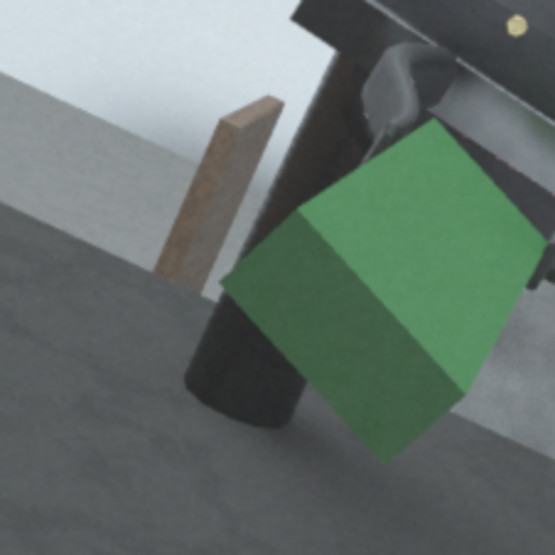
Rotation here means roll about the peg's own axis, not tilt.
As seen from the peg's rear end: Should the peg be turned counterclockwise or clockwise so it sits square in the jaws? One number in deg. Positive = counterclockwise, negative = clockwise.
-14

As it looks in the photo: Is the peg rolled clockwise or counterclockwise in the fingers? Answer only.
clockwise

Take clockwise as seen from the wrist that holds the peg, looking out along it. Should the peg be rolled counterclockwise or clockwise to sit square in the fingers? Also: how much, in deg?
clockwise, 14°

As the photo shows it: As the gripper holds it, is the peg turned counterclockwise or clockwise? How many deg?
clockwise, 14°
